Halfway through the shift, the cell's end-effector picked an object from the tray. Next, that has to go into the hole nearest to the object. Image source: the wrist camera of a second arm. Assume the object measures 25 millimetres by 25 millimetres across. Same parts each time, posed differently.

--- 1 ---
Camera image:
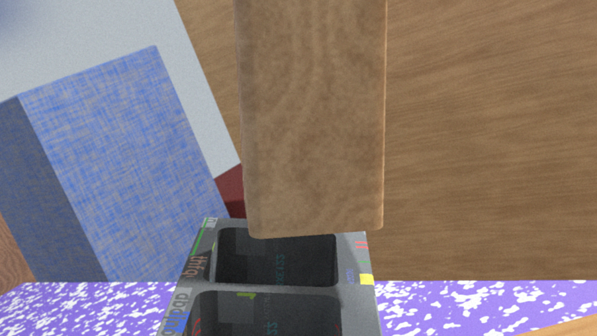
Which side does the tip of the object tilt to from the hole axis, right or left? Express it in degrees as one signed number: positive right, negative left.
+3

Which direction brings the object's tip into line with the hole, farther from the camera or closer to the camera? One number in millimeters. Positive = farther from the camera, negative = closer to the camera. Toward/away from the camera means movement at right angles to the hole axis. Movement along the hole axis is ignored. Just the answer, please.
+0.6

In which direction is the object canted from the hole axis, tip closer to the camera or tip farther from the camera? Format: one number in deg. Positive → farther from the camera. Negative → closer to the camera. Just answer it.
0

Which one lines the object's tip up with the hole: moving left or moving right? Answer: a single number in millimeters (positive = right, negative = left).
-6.8
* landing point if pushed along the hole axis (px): [307, 256]

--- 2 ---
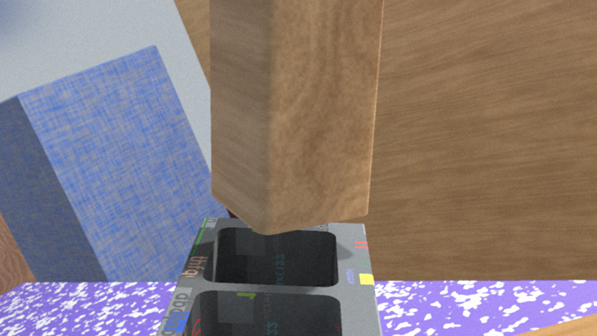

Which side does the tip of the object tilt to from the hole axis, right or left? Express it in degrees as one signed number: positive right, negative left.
0

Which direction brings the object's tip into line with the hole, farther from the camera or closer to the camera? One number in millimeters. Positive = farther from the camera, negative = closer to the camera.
-4.5

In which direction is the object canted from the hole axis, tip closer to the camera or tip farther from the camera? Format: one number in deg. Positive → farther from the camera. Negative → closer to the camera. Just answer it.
0

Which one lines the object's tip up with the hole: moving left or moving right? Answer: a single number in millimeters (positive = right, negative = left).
-2.6
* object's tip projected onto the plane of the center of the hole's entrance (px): [286, 245]

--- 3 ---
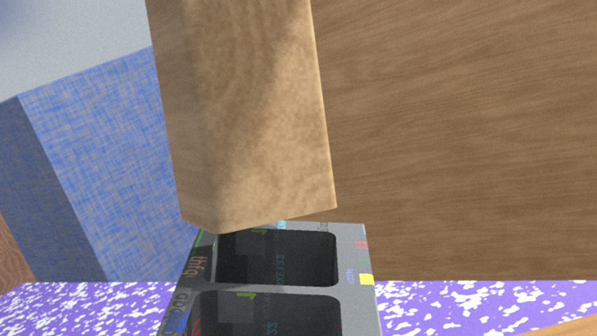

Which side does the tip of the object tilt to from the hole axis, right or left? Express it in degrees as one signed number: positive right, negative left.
+9

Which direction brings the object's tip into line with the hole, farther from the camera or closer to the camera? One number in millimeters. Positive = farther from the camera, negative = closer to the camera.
+1.4

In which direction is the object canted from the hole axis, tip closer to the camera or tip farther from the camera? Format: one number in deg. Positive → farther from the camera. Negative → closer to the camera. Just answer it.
-12

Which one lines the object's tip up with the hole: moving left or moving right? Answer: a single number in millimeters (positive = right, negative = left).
+3.7
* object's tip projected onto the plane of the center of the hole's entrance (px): [255, 257]

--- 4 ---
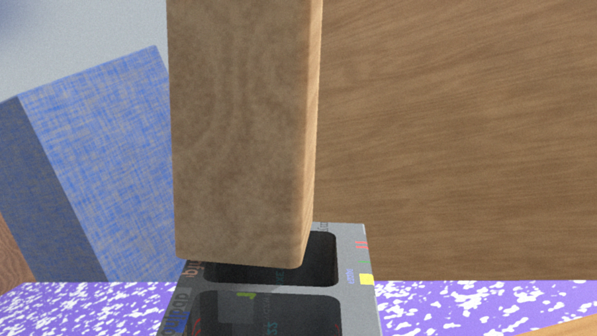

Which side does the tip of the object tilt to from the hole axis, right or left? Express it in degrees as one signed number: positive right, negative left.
0

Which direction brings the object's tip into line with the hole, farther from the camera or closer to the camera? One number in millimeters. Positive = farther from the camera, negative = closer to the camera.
-4.2

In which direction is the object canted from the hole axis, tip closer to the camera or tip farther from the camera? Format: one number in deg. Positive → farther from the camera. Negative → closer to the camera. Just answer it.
+2

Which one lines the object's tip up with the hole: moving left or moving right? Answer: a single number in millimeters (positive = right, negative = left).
+5.4
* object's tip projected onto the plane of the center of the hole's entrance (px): [248, 245]

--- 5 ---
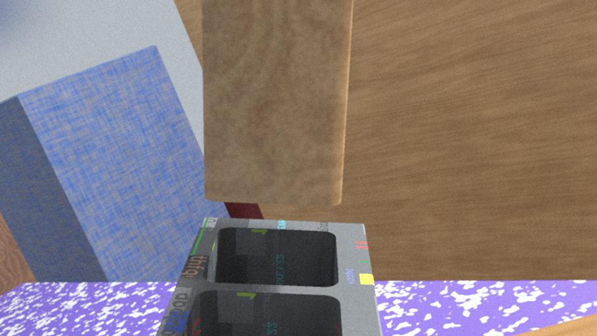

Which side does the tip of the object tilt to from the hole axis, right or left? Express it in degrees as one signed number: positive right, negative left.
0

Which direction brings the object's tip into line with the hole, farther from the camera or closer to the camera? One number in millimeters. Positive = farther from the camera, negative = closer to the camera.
0.0

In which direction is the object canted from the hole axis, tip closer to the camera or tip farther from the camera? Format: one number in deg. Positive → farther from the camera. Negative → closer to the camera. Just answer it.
0

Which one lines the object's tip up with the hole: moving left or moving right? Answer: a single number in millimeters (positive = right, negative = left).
0.0
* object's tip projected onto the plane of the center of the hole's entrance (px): [274, 254]

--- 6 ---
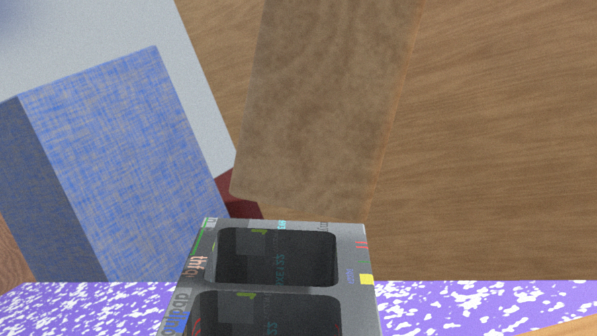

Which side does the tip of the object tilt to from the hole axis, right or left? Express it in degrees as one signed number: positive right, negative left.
-10

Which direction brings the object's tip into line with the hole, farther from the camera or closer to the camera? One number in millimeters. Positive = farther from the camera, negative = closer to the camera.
+3.9

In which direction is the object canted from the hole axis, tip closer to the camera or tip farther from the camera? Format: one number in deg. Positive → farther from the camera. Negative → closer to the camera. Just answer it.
+1

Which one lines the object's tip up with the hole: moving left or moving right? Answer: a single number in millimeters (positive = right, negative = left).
-4.6
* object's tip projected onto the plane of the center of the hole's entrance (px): [296, 263]

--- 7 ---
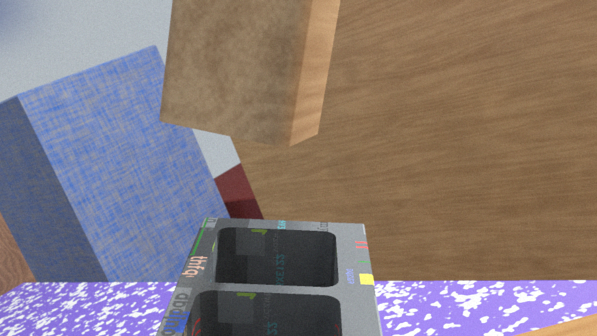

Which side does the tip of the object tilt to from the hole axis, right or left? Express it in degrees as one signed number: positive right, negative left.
-8

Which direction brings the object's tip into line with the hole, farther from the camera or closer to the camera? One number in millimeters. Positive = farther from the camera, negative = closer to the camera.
-1.4

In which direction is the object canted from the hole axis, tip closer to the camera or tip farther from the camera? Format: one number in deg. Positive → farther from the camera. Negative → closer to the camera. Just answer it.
-6

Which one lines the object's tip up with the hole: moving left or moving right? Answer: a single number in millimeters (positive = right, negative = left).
+6.5
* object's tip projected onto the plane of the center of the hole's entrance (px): [242, 251]
